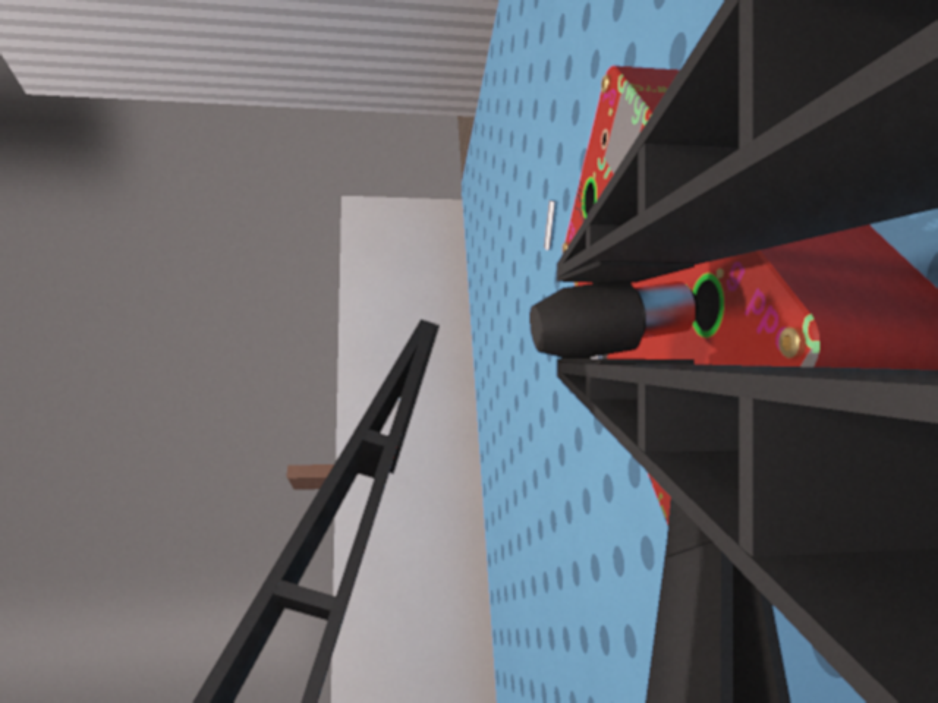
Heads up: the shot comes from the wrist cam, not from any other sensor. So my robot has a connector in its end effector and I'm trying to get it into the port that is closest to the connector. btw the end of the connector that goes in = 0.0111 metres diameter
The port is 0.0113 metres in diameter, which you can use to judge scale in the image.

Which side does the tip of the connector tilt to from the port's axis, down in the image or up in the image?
up
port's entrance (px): (706, 305)
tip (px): (688, 305)
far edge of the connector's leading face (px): (680, 305)
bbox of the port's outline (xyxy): [693, 279, 720, 331]
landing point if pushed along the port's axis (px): (706, 305)
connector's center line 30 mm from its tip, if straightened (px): (553, 303)
